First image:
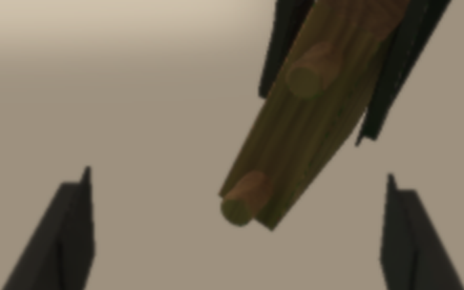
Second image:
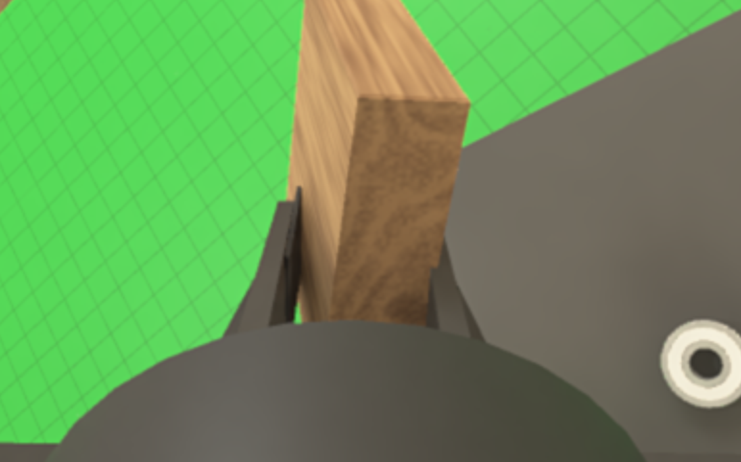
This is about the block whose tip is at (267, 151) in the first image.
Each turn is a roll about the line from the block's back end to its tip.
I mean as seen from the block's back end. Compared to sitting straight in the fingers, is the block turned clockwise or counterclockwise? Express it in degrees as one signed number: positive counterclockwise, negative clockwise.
11

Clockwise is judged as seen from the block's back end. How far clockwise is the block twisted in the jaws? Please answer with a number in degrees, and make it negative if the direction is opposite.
-11

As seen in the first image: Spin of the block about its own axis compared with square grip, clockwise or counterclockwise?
clockwise

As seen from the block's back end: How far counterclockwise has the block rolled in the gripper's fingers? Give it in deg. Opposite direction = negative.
11

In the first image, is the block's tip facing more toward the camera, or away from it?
toward
